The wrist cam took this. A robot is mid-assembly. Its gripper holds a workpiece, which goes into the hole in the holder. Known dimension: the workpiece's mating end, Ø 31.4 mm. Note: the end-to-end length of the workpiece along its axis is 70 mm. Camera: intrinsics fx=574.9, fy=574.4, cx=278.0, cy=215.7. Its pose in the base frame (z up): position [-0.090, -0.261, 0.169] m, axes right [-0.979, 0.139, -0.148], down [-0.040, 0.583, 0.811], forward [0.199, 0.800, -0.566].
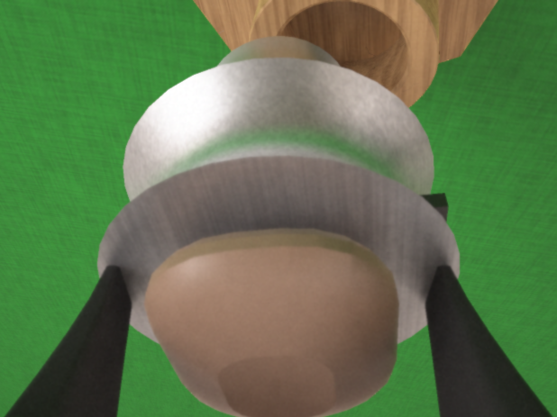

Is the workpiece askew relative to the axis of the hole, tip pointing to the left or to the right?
left
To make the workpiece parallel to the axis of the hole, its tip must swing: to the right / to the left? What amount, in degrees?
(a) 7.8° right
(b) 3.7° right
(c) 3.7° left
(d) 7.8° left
a
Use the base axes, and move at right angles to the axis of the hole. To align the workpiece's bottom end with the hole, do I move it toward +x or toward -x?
-x
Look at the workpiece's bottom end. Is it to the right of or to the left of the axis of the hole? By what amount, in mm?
13 mm left
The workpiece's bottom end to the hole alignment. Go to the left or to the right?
right
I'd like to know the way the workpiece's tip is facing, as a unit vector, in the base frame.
[0.16, 0.10, -0.98]
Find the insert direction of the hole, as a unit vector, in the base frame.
[0.00, 0.00, -1.00]
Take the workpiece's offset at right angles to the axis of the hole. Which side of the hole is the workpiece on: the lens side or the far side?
the lens side
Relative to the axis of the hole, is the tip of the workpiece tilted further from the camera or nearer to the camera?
further
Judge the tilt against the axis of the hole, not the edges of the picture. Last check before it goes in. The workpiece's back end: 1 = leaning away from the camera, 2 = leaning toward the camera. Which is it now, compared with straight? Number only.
2
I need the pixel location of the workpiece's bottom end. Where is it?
(278, 95)
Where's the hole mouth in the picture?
(341, 61)
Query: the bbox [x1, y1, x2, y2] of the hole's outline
[276, 4, 407, 108]
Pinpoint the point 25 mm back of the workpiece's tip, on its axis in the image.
(278, 172)
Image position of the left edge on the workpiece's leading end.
(212, 90)
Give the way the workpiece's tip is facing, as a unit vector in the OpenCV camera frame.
[0.00, -0.74, 0.67]
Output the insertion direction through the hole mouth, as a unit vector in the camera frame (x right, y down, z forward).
[0.15, -0.81, 0.57]
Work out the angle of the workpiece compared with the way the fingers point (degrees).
0.0
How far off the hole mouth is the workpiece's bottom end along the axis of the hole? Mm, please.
17 mm
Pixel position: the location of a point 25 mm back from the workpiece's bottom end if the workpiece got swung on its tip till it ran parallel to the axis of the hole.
(260, 182)
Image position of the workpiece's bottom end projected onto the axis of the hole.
(334, 110)
